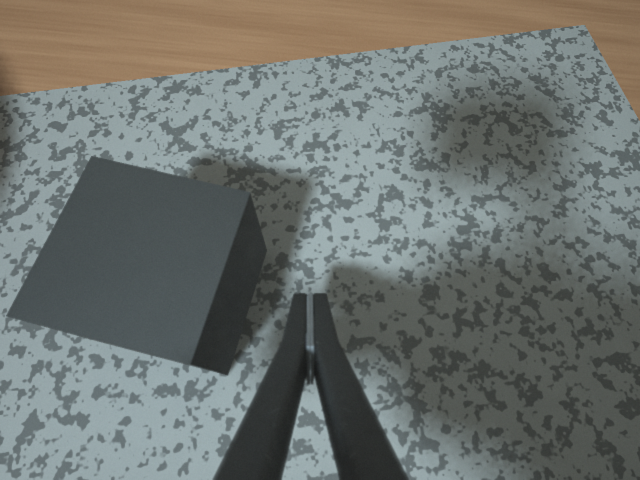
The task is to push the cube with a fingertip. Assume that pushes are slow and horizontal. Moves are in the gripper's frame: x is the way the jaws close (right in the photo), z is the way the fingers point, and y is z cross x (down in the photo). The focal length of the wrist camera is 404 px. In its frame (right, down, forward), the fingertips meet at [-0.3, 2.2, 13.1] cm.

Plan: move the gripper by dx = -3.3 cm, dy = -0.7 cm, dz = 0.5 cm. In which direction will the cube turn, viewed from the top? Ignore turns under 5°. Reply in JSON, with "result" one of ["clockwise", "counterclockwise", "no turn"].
{"result": "no turn"}

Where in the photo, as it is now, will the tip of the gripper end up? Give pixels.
[210, 284]

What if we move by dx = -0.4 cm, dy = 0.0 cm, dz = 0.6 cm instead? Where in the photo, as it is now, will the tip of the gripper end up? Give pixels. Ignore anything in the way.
[297, 300]

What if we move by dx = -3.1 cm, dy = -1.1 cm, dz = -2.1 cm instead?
[192, 308]

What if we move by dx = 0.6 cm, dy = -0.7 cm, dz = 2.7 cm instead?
[327, 259]

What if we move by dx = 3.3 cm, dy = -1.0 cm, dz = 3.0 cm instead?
[394, 248]

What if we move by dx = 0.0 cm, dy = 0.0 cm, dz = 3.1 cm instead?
[310, 272]

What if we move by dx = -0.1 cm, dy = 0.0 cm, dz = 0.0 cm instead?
[306, 309]
